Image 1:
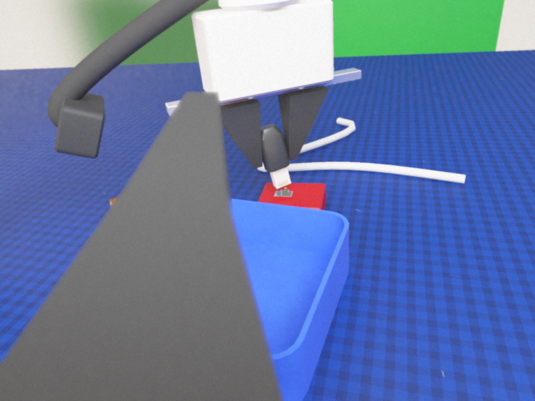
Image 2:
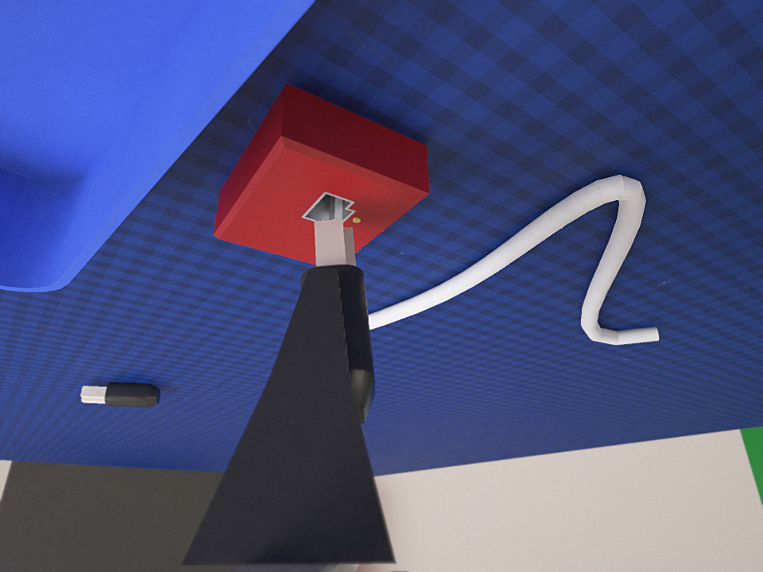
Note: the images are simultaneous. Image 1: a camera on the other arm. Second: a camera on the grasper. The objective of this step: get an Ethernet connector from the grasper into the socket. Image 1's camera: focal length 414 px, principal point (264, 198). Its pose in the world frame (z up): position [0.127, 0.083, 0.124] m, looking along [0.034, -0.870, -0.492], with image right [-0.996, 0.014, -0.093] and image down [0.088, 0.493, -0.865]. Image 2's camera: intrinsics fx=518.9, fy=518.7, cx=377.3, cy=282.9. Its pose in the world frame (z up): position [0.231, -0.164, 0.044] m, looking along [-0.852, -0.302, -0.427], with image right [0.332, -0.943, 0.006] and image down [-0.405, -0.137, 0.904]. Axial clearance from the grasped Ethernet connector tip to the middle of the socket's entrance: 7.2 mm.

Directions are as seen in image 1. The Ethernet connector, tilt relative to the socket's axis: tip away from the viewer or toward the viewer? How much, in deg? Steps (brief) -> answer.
If it were straight, the Ethernet connector would be seen about 62° from end-on
It's seen about 65° from end-on
Its back end leans 65 - 62 = 3° away from the viewer, so its tip points toward the viewer
Final answer: 3° toward
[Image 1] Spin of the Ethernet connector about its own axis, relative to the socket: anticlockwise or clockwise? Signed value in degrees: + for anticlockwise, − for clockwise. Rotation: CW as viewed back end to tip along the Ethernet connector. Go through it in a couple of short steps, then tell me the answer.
Across its tip, its midline runs from (275, 187) to (289, 181)
Matched to the socket, that would run from (275, 185) to (289, 183)
So it's rolled about 32° anticlockwise
Final answer: +32
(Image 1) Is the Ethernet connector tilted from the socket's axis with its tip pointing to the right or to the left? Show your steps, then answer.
Tip at (282, 184)
30 mm back along its center line: (272, 148)
If it were straight, that would be at (279, 147)
The difference has a component of 6.9 px to the left
At about 1.41 px/mm, that's 6.9 / 1.41 = 4.9 mm
Its back end leans asin(4.9 / 30) = 9° that way, so its tip points to the right
Final answer: right
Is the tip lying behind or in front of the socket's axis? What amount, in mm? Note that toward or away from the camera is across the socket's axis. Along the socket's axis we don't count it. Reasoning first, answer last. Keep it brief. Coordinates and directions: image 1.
Image 1: tip at (282, 184), socket at (283, 193)
Image 2: tip at (330, 234), socket at (327, 209)
Let g be the gap along the axis, d the offset away from image 1's camera, and s the offset to the right in image 1
s ≈ -0.3 mm
In image 1 it looks 6.8 mm out along the axis: 0.87 g + 0.49 d = 6.8
In image 2 it looks 0.9 mm across the axis (right is positive): 0.97 d - 0.24 s = 0.9
Solving: g = 7.3 mm, d = 0.9 mm
Final answer: 0.9 mm behind
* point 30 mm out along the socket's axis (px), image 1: (280, 157)
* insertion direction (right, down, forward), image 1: [0.09, 0.87, 0.49]
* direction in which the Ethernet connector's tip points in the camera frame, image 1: [0.26, 0.86, 0.44]
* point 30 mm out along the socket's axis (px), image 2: (322, 322)
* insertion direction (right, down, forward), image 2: [-0.01, -0.90, 0.43]
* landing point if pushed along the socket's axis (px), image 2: (331, 209)
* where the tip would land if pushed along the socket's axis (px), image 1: (283, 193)
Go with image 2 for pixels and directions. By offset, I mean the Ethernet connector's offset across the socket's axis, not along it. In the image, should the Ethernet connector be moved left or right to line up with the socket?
Left
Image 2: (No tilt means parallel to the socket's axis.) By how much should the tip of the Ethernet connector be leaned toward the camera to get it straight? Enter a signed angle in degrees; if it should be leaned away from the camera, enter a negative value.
9°
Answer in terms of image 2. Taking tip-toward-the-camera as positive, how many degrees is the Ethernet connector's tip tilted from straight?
-9 degrees
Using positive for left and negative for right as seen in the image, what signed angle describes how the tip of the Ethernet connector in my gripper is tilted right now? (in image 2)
5°
